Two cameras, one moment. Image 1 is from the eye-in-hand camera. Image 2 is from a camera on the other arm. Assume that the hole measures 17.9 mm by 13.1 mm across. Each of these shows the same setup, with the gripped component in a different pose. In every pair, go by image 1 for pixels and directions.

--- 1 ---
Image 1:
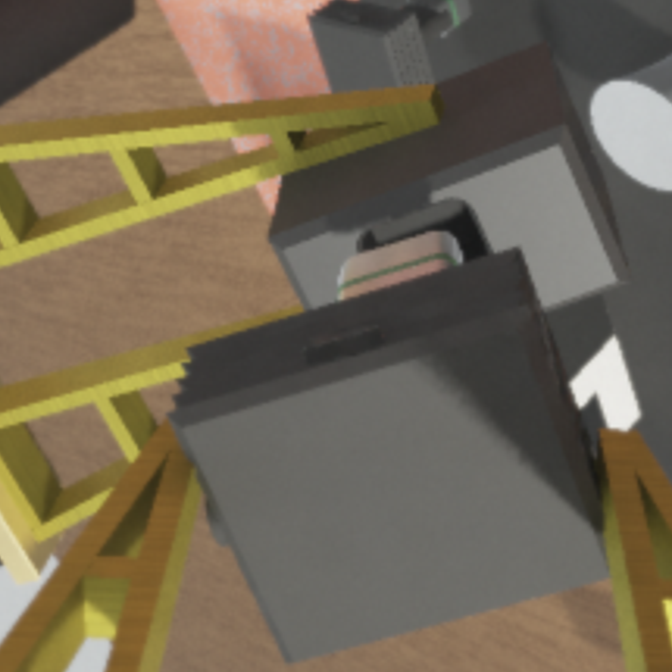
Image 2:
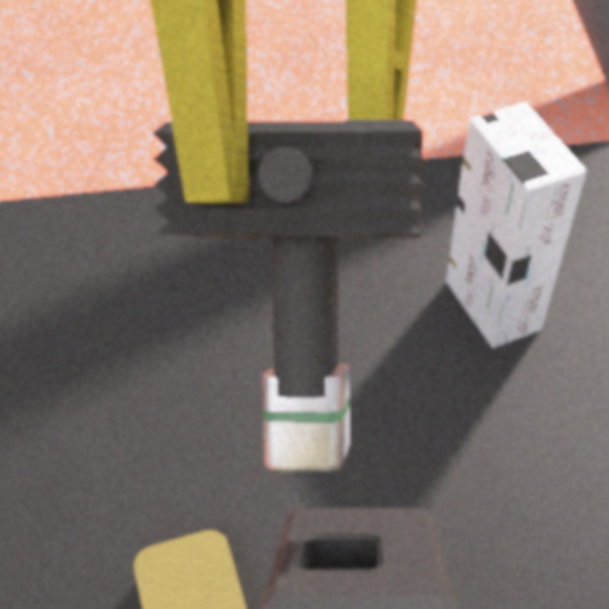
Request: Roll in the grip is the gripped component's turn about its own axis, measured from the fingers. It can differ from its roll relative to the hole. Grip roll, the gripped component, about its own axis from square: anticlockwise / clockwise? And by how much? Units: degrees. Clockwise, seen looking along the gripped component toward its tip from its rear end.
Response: Anticlockwise, 21 degrees

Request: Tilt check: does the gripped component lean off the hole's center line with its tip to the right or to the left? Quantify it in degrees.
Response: 0 degrees

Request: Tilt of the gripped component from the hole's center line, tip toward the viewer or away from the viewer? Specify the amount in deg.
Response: 0 degrees

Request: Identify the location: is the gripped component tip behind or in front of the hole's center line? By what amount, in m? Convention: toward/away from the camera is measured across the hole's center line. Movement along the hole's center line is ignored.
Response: In front, 0.0043 m

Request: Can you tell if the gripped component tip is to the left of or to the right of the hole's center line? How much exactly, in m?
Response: Left, 0.0025 m

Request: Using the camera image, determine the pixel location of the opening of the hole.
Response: [425, 253]

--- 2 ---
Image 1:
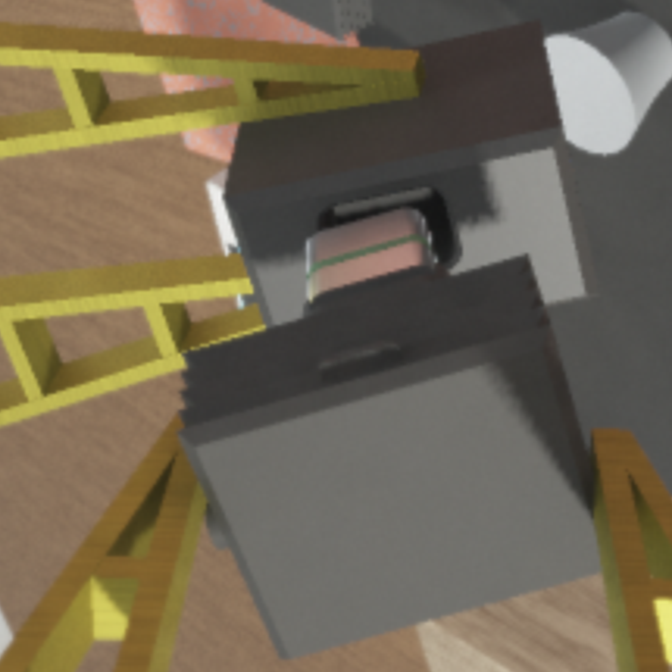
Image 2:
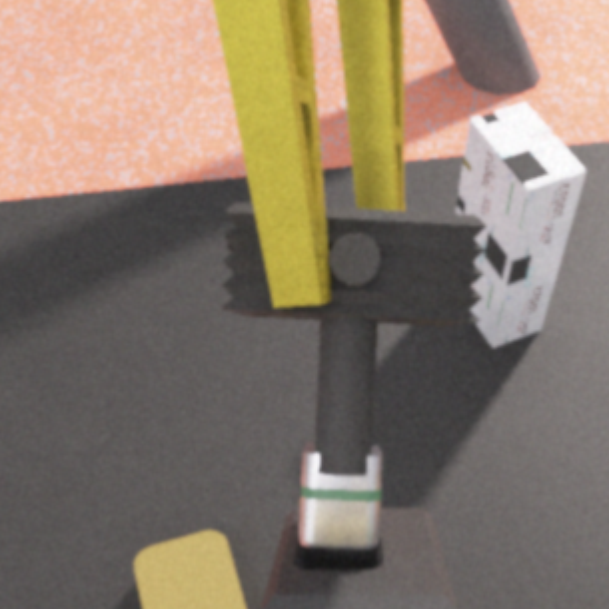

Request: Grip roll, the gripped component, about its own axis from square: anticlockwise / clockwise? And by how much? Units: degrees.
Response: Anticlockwise, 17 degrees

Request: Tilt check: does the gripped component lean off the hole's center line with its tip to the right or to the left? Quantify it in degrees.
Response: Left, 6 degrees

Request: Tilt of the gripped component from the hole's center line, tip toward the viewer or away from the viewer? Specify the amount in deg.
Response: Toward, 1 degree

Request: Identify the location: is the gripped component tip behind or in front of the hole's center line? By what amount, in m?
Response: Behind, 0.0006 m

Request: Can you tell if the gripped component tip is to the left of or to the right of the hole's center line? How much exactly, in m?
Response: Left, 0.0025 m

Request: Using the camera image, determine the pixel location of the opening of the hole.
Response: [390, 238]

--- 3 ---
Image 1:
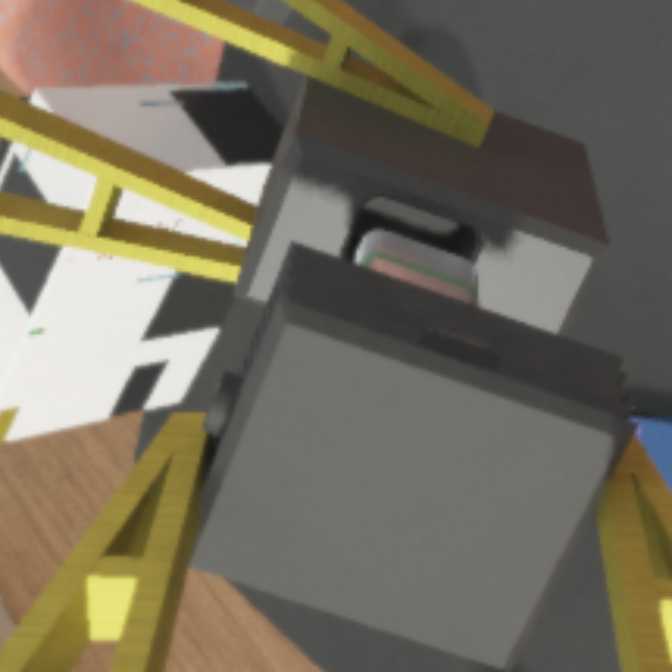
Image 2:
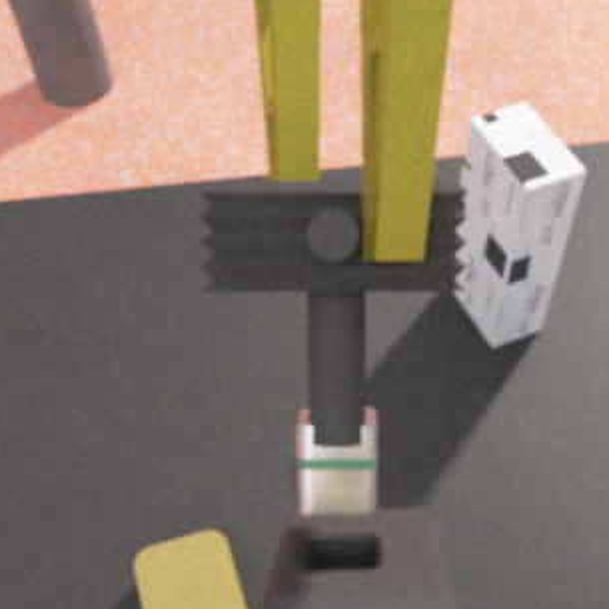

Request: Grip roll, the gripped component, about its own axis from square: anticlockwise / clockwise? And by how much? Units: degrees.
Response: Clockwise, 19 degrees

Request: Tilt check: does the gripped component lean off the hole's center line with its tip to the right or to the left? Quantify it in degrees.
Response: 0 degrees

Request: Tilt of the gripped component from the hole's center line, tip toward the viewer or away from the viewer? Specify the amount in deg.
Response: 0 degrees

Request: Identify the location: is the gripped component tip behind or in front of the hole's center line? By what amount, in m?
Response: 0.0000 m

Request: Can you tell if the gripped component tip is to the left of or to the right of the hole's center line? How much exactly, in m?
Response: Right, 0.0001 m

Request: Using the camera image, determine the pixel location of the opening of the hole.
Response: [410, 251]
